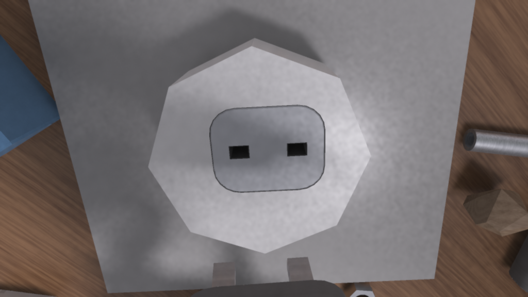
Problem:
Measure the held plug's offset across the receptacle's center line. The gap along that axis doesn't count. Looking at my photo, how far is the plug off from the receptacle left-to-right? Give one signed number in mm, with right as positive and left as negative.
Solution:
-2.3 mm

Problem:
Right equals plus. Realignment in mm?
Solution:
2.3 mm

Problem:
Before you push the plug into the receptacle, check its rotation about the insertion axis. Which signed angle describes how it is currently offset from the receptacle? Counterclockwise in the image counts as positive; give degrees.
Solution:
-2°

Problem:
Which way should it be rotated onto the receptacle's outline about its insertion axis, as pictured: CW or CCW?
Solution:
CCW

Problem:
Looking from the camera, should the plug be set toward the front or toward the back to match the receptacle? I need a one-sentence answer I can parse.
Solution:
It should be set toward the front.

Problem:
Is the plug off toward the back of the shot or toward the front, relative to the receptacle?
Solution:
Toward the back

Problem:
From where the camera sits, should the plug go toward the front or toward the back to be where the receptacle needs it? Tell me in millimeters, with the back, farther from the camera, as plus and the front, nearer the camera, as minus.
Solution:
-21.9 mm

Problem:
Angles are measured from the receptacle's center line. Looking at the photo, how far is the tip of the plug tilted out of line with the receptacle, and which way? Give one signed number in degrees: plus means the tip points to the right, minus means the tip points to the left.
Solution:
-4°

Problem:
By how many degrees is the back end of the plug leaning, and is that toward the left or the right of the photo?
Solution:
4°, toward the right.

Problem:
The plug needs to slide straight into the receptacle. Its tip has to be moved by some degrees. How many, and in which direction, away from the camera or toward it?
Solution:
4 degrees, away from the camera.

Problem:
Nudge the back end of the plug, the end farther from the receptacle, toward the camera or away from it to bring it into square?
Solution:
Toward the camera

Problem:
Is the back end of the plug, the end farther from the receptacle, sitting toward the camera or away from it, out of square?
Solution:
Away from it
